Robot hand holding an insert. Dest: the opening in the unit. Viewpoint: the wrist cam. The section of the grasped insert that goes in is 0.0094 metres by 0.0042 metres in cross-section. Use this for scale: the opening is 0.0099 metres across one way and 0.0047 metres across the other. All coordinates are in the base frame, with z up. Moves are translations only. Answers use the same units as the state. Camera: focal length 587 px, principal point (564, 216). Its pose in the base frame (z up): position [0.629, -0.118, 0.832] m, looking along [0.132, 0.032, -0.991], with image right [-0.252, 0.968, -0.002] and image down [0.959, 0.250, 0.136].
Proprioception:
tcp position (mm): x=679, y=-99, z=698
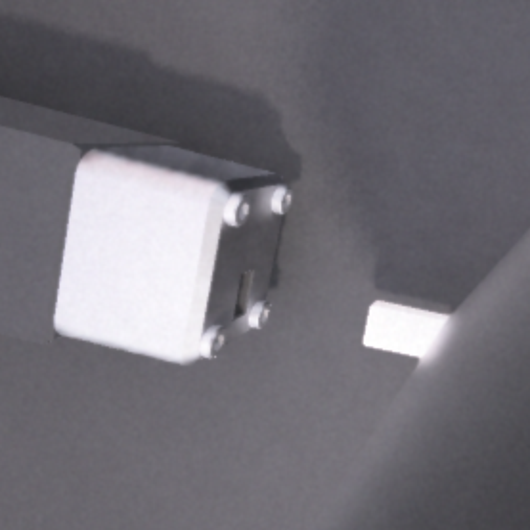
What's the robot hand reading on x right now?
679 mm

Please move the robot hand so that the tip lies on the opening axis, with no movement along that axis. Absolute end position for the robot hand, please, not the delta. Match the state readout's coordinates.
x=679, y=-99, z=701
